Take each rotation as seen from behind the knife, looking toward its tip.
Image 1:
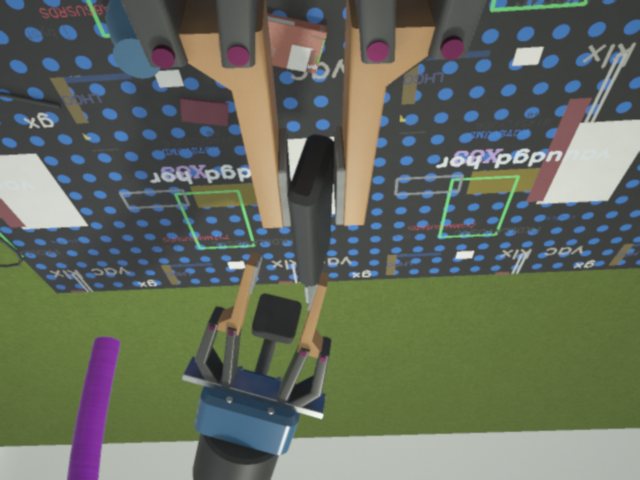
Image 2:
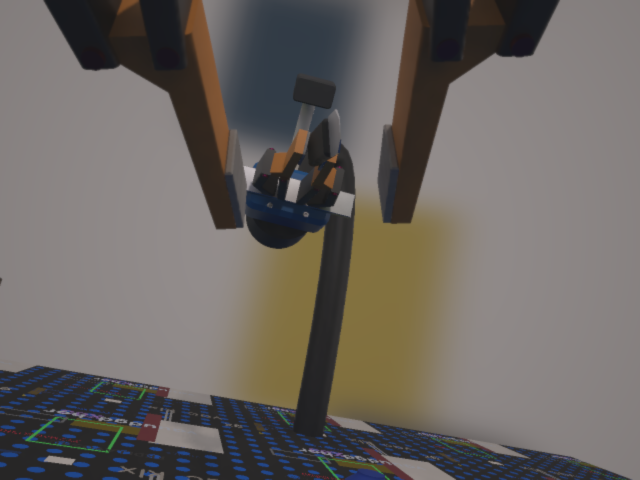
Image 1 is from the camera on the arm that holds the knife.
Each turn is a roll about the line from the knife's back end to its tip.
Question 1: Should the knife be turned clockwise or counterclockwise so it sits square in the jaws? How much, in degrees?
counterclockwise, 18°
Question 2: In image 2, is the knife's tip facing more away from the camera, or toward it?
toward
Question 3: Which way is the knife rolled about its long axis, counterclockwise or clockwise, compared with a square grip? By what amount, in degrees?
clockwise, 18°
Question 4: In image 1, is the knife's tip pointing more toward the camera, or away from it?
away
